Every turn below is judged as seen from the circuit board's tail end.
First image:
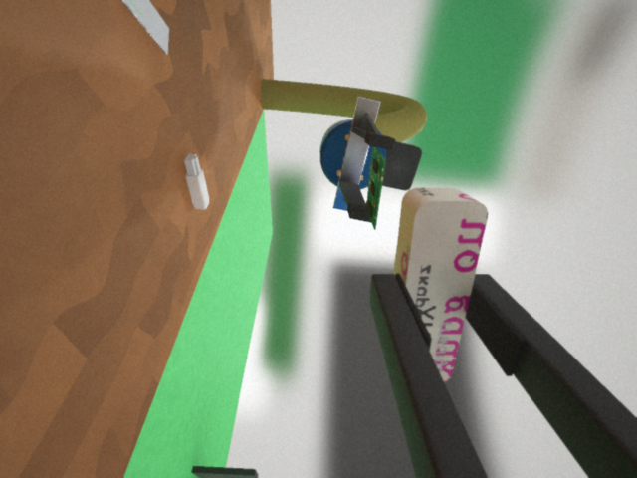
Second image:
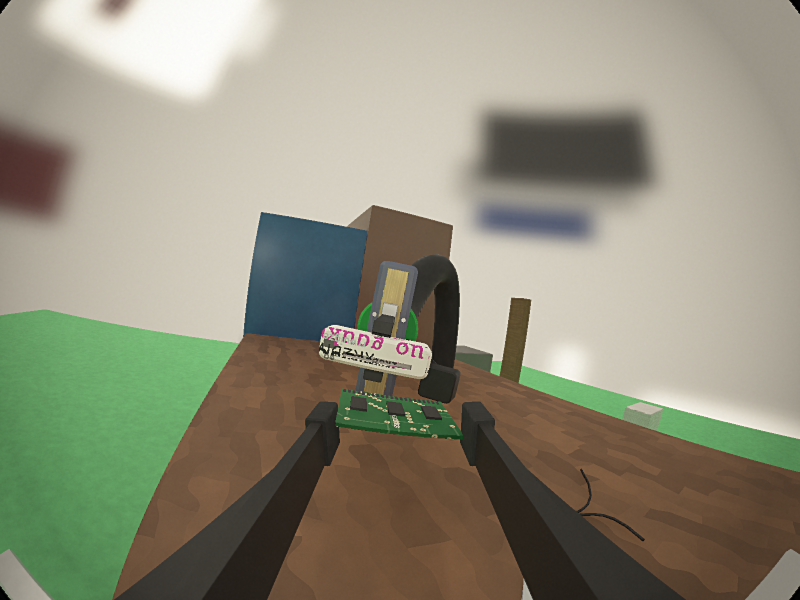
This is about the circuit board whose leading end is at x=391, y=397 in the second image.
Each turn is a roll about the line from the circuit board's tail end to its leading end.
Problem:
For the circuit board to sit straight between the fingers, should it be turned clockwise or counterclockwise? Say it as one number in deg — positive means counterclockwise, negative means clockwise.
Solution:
10.3
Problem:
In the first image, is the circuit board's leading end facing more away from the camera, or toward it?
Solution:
Toward
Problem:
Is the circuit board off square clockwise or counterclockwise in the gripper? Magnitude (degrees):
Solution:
10.3° clockwise
